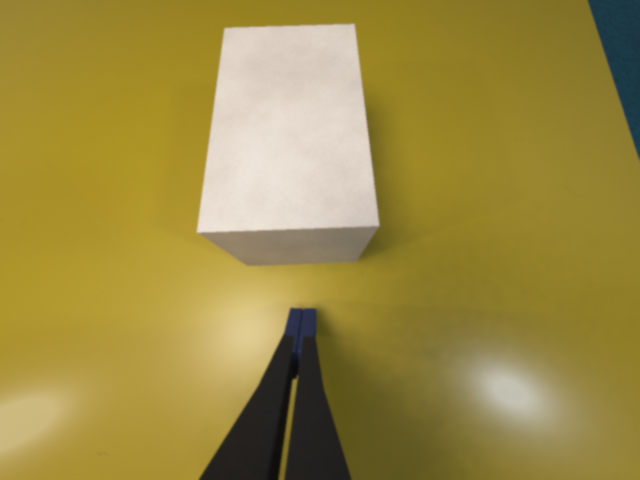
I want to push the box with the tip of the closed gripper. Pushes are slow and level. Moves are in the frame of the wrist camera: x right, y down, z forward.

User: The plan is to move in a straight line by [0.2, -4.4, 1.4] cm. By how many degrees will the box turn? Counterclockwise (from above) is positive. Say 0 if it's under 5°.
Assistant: 0

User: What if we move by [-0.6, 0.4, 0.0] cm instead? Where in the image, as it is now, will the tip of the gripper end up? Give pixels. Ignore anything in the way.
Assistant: [292, 327]
